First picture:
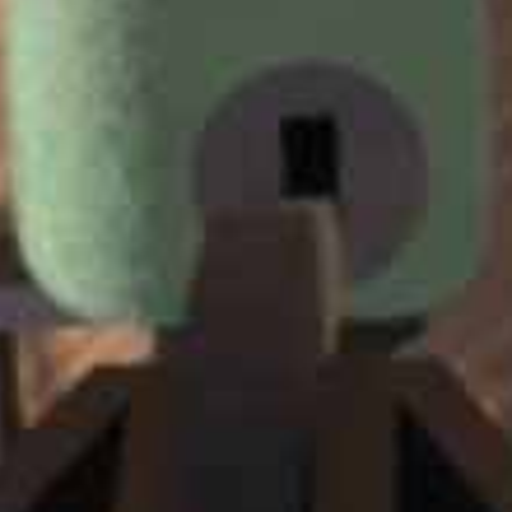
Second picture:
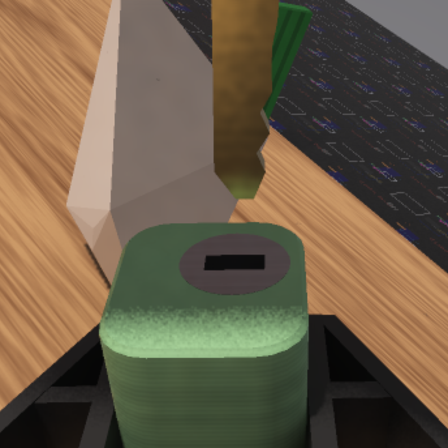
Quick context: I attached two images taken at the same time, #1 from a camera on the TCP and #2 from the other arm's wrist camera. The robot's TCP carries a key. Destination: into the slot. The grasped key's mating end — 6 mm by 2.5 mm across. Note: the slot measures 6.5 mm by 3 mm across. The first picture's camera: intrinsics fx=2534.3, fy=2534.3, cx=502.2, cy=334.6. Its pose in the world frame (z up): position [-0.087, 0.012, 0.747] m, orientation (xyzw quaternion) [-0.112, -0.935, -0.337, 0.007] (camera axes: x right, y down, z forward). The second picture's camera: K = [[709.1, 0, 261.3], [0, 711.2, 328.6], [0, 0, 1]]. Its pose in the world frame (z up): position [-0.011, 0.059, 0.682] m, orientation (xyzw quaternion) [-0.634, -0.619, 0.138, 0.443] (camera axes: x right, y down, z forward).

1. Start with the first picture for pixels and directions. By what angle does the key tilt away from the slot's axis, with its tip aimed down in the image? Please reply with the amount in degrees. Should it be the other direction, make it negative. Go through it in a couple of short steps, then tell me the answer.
Tip at (313, 243)
30 mm back along its center line: (275, 484)
If it were straight, that would be at (315, 440)
The difference has a component of 44.4 px down in the image
At about 26.16 px/mm, that's 44.4 / 26.16 = 1.7 mm
Its back end leans asin(1.7 / 30) = 3° that way, so its tip points up in the image
=> -3
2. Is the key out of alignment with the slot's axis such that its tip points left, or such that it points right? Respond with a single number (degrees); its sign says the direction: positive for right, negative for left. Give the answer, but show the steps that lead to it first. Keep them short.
Tip at (313, 243)
30 mm back along its center line: (275, 484)
If it were straight, that would be at (315, 440)
The difference has a component of 40.9 px left
At about 27.67 px/mm, that's 40.9 / 27.67 = 1.5 mm
Its back end leans asin(1.5 / 30) = 3° that way, so its tip points right
=> 3
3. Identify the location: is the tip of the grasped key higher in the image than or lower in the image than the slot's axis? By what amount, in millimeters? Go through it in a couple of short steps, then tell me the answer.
Tip at (313, 243), slot at (310, 178)
Gap along the axis ≈ 8.3 mm
Pushed straight in, it lands at (313, 204)
Its miss has a component of 26.5 px down in the image
Scale that way ≈ 19.32 px/mm
Offset = 26.5 / 19.32 = 1.4 mm
=> Lower, 1.4 mm
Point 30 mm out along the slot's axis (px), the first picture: (311, 340)
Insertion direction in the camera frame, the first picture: [-0.07, -0.27, 0.96]
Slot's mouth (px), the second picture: (234, 262)
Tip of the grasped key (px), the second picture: (244, 192)
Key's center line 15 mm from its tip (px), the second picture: (247, 40)
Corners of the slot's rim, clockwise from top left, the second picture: (205, 255), (264, 254), (264, 269), (203, 270)
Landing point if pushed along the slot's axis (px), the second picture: (247, 262)
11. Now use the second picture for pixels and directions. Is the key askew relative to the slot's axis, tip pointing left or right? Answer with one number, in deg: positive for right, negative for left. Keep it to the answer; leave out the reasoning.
-3
